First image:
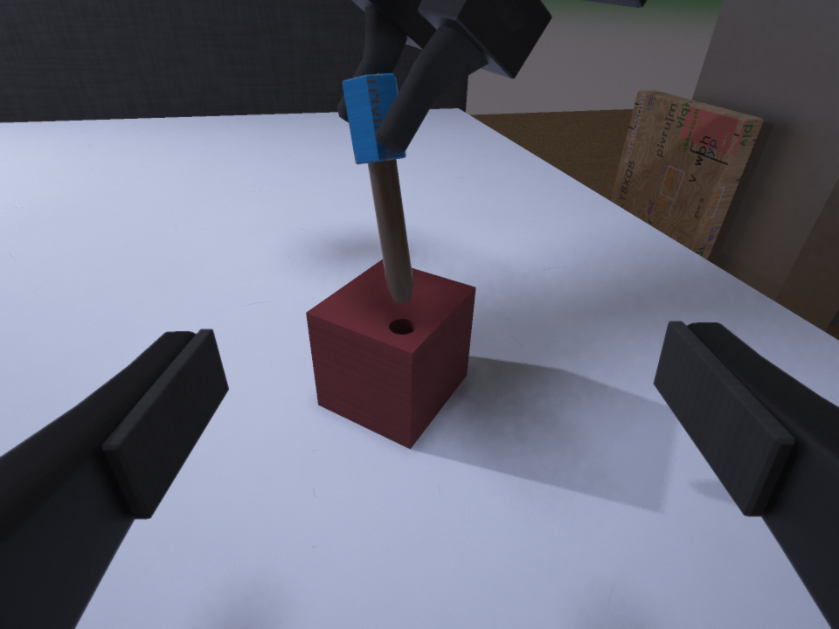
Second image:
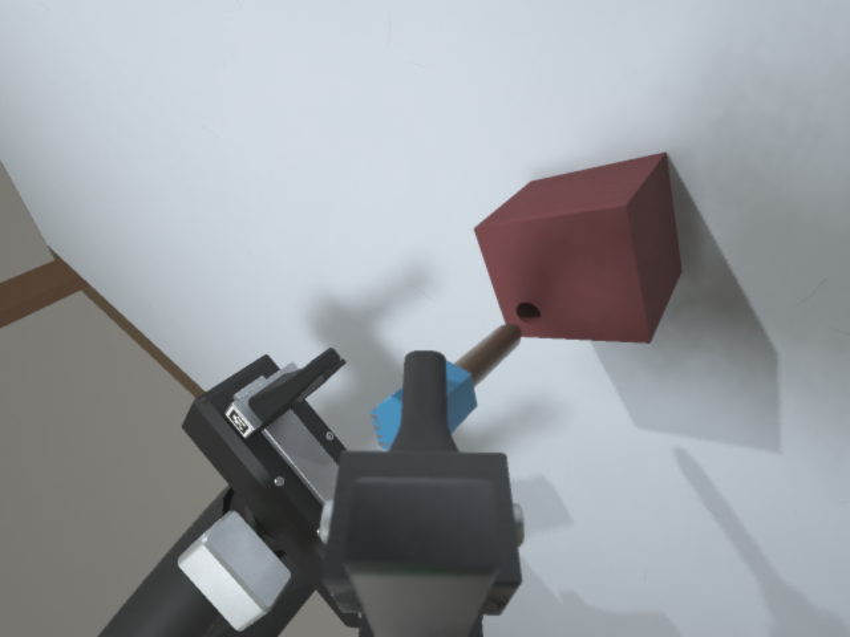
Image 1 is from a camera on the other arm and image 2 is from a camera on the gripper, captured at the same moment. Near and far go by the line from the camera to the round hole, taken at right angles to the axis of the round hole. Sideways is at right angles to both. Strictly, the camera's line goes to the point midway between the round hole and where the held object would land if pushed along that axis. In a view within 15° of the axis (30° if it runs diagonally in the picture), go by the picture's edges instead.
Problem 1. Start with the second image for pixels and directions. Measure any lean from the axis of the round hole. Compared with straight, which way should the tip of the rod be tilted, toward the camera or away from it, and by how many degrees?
Toward the camera, 17°
